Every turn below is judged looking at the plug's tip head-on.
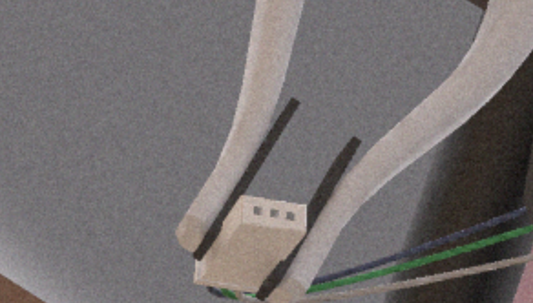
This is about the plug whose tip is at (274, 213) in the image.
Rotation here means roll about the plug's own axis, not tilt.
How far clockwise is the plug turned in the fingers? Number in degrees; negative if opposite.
-26
